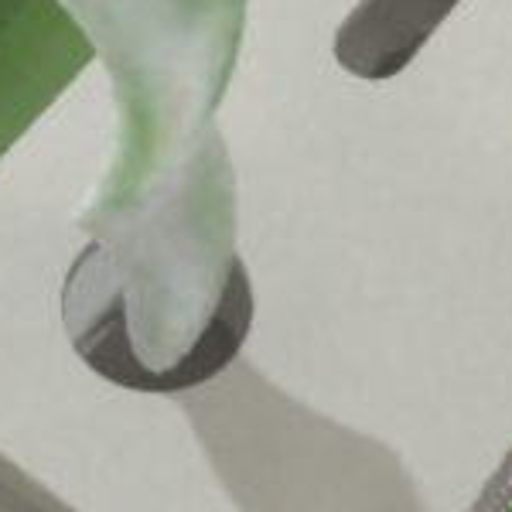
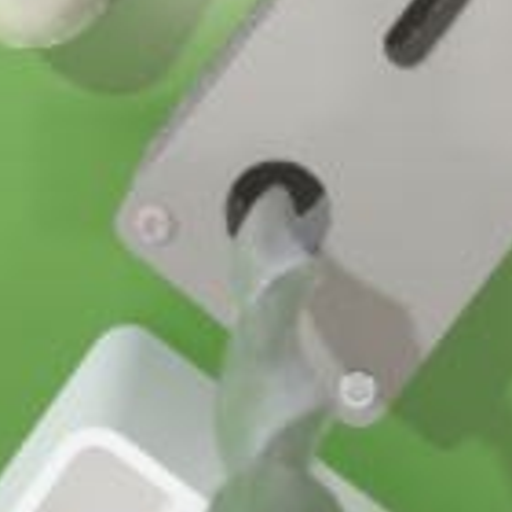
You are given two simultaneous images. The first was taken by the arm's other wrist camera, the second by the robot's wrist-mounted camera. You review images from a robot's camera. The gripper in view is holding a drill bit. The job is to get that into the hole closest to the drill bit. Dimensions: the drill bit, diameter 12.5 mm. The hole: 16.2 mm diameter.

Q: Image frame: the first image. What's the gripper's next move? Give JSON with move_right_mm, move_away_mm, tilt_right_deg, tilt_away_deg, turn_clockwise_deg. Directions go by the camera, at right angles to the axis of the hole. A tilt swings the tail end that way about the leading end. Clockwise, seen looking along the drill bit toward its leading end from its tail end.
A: {"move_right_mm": 0.0, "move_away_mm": 1.1, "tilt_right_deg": 0, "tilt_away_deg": 0, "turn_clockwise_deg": 0}
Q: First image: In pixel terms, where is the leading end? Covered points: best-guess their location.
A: (158, 302)
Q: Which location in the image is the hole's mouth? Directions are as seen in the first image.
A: (157, 301)
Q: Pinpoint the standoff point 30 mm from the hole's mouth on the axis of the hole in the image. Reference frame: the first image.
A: (151, 120)
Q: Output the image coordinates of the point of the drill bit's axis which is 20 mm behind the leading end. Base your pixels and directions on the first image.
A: (154, 187)
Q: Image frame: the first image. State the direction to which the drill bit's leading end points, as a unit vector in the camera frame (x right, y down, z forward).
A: [0.00, 0.57, 0.82]
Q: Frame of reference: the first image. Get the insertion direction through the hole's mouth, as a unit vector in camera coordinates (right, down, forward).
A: [0.00, 0.57, 0.82]
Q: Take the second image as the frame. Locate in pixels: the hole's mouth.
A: (277, 214)
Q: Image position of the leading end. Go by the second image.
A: (278, 226)
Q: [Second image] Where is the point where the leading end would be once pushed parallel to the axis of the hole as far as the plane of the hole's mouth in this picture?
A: (278, 221)
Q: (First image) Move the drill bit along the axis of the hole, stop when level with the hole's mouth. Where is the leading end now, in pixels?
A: (158, 313)
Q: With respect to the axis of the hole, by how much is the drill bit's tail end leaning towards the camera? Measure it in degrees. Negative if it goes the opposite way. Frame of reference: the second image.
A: 0.0
